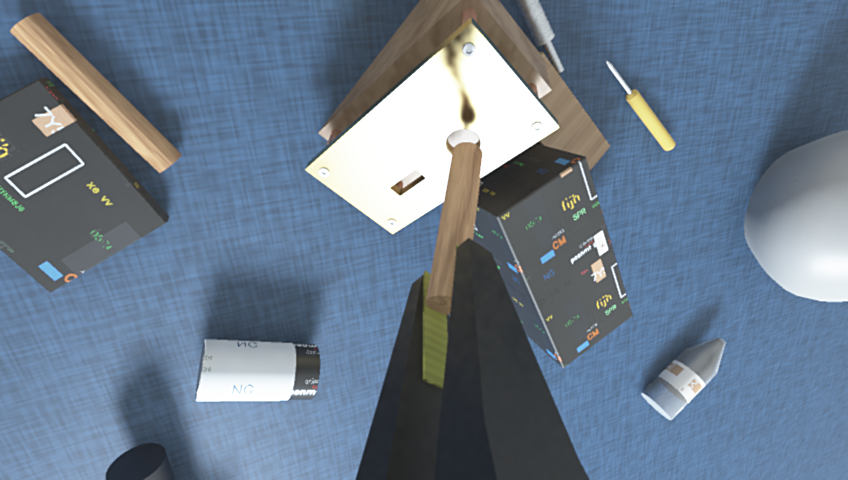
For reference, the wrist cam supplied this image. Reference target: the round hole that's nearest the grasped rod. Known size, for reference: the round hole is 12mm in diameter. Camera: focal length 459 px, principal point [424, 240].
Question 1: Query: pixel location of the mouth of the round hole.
[463, 143]
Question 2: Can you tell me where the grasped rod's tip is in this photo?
[467, 153]
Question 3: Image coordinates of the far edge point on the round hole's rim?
[463, 157]
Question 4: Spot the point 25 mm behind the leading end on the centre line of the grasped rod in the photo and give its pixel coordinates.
[459, 209]
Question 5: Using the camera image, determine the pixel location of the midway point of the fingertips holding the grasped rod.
[450, 264]
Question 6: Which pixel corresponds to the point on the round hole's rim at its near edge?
[463, 130]
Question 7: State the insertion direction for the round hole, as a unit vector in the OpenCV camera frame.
[0.07, -0.74, 0.67]
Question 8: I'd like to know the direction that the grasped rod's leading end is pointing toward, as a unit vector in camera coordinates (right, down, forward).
[0.16, -0.81, 0.57]
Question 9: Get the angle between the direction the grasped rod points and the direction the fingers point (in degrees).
14.8
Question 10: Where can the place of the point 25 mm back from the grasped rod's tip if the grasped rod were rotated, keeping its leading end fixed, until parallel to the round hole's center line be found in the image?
[467, 203]
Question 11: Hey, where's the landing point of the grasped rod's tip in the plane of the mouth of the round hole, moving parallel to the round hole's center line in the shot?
[467, 134]
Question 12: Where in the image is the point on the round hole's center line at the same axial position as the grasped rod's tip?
[462, 163]
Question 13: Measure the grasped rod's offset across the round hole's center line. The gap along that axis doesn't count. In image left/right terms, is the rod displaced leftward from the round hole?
No
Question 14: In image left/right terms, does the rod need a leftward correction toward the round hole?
Yes
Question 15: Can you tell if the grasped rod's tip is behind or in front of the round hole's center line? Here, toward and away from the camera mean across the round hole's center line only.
In front
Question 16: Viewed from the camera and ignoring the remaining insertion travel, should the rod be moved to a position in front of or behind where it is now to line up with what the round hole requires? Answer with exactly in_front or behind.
behind
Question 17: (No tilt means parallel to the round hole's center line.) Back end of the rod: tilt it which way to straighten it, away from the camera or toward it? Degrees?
Toward the camera, 6.8°
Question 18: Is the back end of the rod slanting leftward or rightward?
It slants leftward.
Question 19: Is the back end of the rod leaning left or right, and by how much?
Left, 5.7°
